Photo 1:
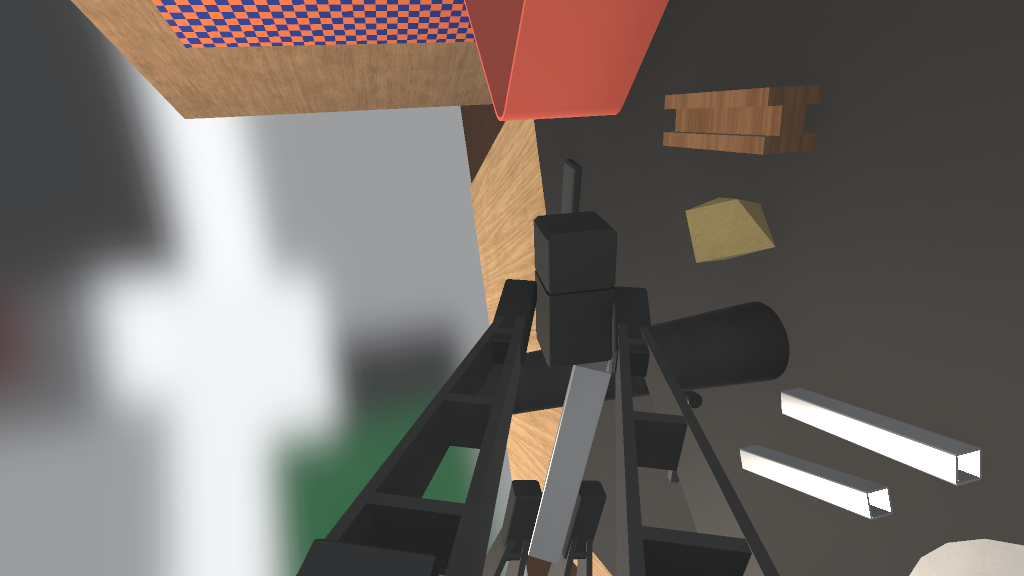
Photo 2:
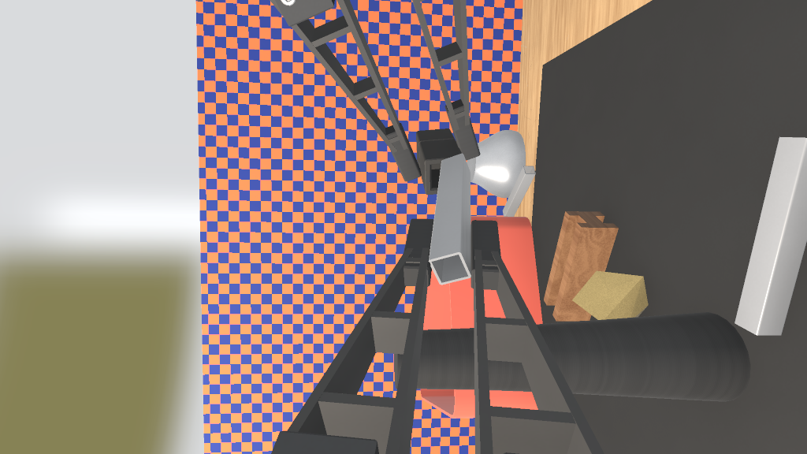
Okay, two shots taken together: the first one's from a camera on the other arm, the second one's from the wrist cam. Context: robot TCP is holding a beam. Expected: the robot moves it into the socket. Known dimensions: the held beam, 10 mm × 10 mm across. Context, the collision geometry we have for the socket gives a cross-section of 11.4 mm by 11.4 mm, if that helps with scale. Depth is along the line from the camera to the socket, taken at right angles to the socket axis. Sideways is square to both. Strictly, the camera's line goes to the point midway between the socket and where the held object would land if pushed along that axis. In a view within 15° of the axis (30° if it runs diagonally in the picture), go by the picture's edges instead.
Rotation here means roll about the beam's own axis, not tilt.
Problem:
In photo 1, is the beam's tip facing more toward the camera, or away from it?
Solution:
toward
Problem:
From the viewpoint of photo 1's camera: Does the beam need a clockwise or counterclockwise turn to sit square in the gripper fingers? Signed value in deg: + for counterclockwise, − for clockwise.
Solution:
21
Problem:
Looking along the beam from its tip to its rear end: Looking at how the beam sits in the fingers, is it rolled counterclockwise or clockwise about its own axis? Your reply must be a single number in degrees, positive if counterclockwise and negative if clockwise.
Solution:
-21
